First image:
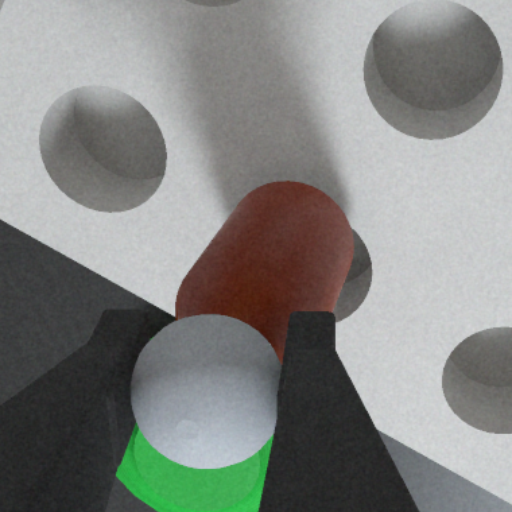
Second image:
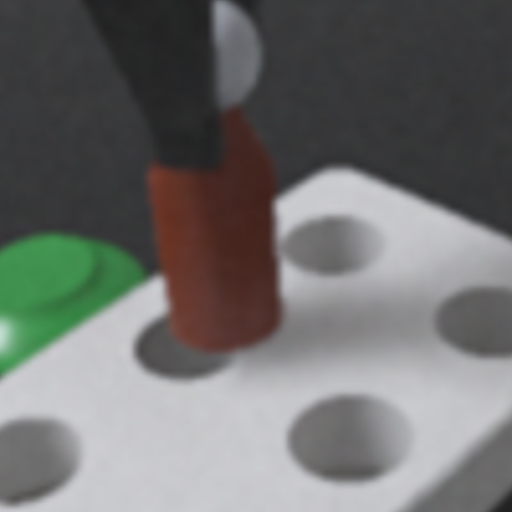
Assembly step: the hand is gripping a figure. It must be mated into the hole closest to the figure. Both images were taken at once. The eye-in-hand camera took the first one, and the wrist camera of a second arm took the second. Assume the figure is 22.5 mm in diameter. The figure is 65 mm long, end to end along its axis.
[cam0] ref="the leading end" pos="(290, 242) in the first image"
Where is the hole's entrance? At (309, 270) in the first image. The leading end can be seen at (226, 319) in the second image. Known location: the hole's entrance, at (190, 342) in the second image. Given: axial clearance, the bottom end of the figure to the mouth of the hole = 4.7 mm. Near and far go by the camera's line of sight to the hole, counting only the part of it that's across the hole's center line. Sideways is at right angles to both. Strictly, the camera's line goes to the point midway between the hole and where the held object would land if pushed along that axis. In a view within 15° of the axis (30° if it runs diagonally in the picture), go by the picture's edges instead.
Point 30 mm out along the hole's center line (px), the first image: (283, 344)
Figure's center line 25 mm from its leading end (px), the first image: (259, 298)
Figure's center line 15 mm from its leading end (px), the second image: (219, 254)
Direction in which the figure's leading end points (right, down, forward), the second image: [0.04, 0.75, 0.66]
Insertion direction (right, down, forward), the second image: [0.06, 0.73, 0.68]
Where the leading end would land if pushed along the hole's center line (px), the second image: (228, 337)
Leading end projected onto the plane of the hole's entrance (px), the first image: (294, 232)
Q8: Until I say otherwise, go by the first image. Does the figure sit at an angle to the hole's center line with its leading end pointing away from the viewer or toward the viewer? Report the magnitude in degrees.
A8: 0°
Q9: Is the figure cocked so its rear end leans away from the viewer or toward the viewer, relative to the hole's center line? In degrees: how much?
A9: 0°
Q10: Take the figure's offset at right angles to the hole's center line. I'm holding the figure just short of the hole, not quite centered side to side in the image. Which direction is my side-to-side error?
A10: Leftward.
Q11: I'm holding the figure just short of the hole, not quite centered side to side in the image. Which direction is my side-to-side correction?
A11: Rightward.
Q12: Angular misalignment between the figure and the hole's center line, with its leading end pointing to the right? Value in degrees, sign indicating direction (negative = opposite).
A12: 2
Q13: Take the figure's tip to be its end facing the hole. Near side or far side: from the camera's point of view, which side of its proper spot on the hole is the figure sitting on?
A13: Near side
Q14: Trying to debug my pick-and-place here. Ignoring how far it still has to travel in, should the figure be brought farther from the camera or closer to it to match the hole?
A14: Farther
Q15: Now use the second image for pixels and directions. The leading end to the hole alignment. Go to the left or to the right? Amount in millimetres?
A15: 8 mm left
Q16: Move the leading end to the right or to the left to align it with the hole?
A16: Left
